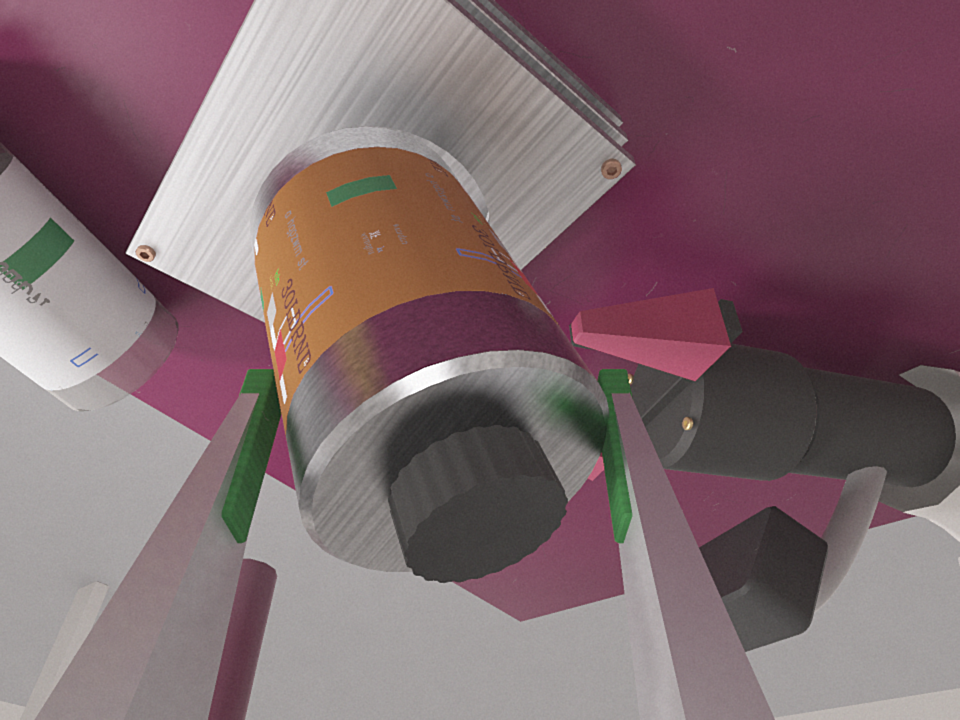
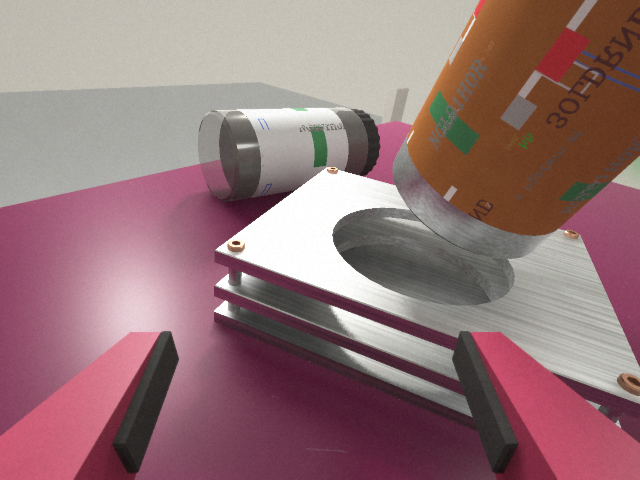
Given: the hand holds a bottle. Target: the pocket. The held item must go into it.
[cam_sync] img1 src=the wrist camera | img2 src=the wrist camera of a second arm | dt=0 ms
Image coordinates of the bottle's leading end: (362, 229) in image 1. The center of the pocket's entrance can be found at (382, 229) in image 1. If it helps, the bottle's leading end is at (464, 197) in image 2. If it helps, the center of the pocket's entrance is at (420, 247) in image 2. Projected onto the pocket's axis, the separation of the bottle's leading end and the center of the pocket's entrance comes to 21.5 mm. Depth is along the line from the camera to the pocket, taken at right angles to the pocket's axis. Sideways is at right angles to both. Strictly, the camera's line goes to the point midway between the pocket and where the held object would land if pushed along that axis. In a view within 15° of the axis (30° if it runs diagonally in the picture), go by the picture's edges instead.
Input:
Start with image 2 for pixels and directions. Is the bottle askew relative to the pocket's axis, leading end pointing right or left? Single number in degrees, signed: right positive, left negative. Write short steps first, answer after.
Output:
Leading end at (464, 197)
50 mm back along its center line: (553, 83)
If it were straight, that would be at (511, 63)
The difference has a component of 43.8 px right
At about 3.34 px/mm, that's 43.8 / 3.34 = 13.1 mm
Its back end leans asin(13.1 / 50) = 15° that way, so its leading end points left
=> -15

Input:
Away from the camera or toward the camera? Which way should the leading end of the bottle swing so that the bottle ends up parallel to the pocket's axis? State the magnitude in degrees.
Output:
toward, 14 degrees

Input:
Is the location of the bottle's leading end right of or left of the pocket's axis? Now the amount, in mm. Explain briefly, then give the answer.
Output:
Leading end at (464, 197), pocket at (420, 247)
Gap along the axis ≈ 21.5 mm
Pushed straight in, it lands at (448, 243)
Its miss has a component of 25.2 px right
Scale that way ≈ 2.47 px/mm
Offset = 25.2 / 2.47 = 10.2 mm
=> right, 10.2 mm

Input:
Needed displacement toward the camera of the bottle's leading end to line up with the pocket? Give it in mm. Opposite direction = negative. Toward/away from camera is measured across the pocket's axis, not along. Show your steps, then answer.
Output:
Image 2: leading end at (464, 197), pocket at (420, 247)
Image 1: leading end at (362, 229), pocket at (382, 229)
Let g be the gap along the axis, d the offset away from image 2's camera, and s the offset to the right in image 2
s ≈ 10.2 mm
In image 2 it looks 24.0 mm out along the axis: 0.89 g + 0.46 d - 0.02 s = 24.0
In image 1 it looks -5.8 mm across the axis (right is positive): -0.91 d + 0.42 s = -5.8
Solving: g = 21.5 mm, d = 11.1 mm
=> 11.1
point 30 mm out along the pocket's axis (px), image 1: (371, 285)
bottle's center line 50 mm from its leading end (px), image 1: (404, 331)
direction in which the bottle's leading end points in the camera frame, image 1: [-0.34, -0.65, 0.68]
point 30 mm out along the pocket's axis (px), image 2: (441, 179)
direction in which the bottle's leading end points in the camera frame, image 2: [-0.27, 0.63, 0.73]
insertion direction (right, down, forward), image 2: [-0.13, 0.86, 0.49]
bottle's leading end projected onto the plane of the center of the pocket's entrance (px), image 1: (370, 190)

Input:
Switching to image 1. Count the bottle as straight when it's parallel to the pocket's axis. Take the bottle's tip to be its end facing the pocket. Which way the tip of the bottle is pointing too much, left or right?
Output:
It points too much to the left.

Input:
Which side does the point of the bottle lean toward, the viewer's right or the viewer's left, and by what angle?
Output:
The viewer's left, 18°
